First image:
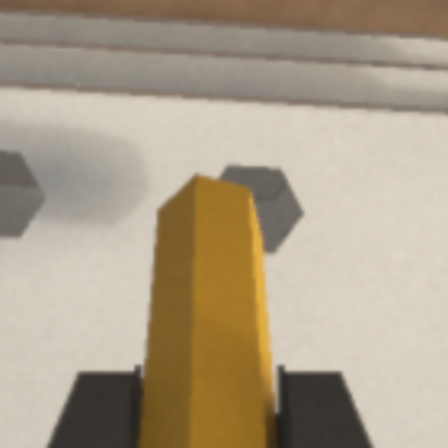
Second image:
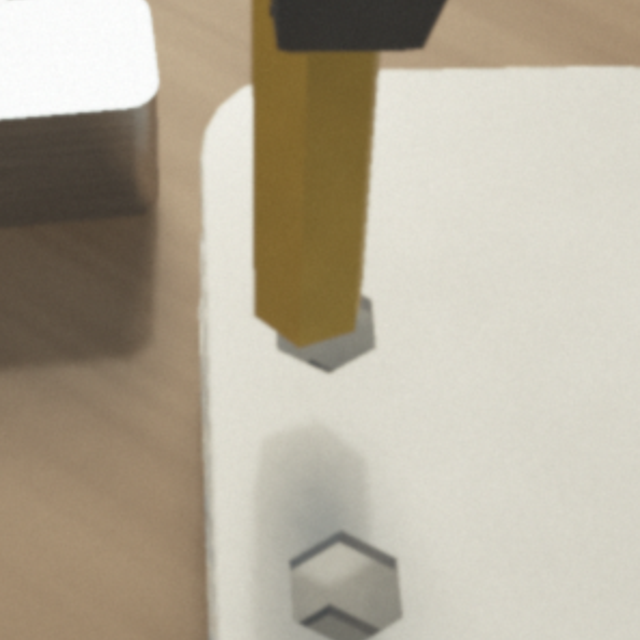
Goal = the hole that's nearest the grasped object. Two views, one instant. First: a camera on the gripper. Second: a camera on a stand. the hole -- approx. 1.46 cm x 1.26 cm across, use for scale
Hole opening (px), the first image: (251, 210)
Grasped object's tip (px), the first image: (209, 223)
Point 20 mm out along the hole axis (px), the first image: (249, 265)
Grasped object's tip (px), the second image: (308, 299)
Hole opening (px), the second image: (324, 324)
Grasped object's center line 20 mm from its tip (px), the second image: (312, 197)
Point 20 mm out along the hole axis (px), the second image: (334, 235)
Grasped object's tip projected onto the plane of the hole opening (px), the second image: (302, 361)
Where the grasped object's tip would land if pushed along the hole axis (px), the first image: (213, 186)

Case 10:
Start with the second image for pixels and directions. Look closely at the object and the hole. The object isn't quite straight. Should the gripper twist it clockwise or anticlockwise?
anticlockwise

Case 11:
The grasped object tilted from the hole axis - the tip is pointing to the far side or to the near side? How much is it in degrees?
2° to the near side

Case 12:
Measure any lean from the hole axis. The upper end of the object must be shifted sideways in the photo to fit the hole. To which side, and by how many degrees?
Right, 2°

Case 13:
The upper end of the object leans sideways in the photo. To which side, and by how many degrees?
Left, 2°

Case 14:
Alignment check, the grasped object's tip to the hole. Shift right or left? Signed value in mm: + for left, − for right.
-2.3

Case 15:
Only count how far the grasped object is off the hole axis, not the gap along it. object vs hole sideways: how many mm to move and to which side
2.3 mm, right

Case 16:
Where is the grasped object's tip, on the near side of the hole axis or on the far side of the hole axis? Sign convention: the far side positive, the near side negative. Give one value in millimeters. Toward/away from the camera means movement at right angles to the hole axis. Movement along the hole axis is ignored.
-5.8

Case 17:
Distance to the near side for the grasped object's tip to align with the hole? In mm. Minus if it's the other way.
-5.8

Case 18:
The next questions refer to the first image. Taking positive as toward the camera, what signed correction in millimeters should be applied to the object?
-3.1 mm

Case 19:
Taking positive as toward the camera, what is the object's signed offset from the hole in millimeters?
+3.1 mm

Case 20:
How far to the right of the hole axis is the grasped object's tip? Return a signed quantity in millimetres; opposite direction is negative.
-5.4

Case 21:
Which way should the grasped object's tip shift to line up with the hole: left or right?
Right
